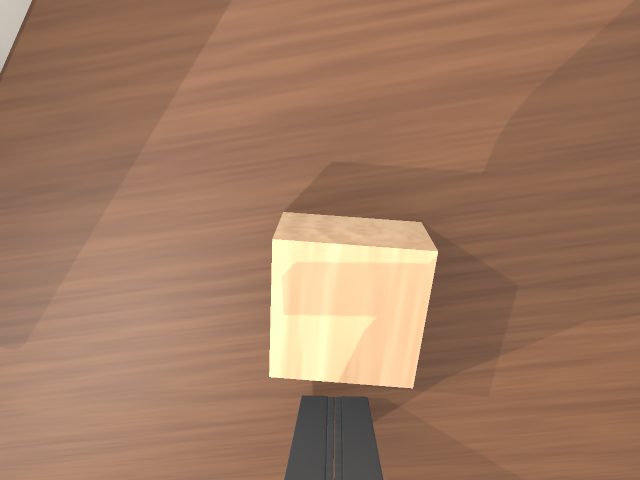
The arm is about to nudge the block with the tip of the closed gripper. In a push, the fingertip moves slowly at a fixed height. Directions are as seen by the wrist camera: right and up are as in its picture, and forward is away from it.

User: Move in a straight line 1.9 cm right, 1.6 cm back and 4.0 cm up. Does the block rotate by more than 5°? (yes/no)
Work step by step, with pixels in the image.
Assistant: The push goes from [334, 418] to [407, 297].
In the image, it goes mostly up.
The center of mass is at [346, 298]. Projected to the push's height, it's at [346, 288].
The push's line passes right of the center of mass.
Pushing up, right of the center of mass, turns it counterclockwise.
Answer: yes

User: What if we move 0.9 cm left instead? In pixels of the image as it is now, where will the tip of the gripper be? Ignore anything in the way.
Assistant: [306, 418]

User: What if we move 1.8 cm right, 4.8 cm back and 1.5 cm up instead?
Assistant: [434, 446]
